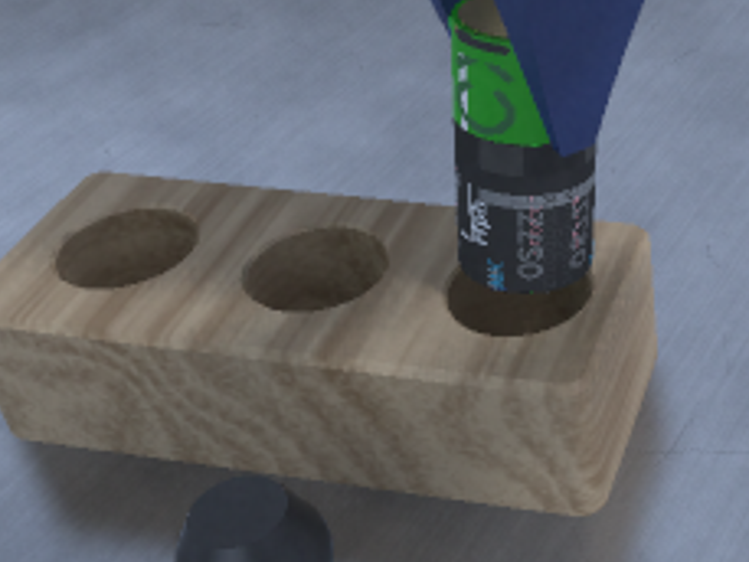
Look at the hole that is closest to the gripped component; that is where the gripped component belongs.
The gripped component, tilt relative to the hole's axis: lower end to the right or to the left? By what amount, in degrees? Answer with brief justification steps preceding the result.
Lower end at [526, 259]
30 mm back along its center line: [526, 118]
If it were straight, that would be at [506, 127]
The difference has a component of 20.3 px to the right
At about 5.55 px/mm, that's 20.3 / 5.55 = 3.7 mm
Its tail end leans asin(3.7 / 30) = 7° that way, so its lower end points to the left
Answer: 7 degrees left

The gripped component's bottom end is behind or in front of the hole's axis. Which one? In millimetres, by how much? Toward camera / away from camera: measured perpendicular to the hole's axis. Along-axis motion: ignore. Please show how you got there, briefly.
Lower end at [526, 259], hole at [518, 287]
Gap along the axis ≈ 4.5 mm
Pushed straight in, it lands at [528, 277]
Its miss has a component of 8.6 px away from the viewer
Scale that way ≈ 3.11 px/mm
Offset = 8.6 / 3.11 = 2.8 mm
Answer: 2.8 mm behind
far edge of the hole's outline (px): [512, 245]
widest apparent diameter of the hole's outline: 145 px
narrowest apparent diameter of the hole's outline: 88 px
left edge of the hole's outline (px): [446, 297]
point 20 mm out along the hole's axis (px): [505, 203]
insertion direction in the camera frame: [0.03, 0.78, 0.63]
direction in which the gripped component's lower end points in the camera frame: [-0.08, 0.84, 0.53]
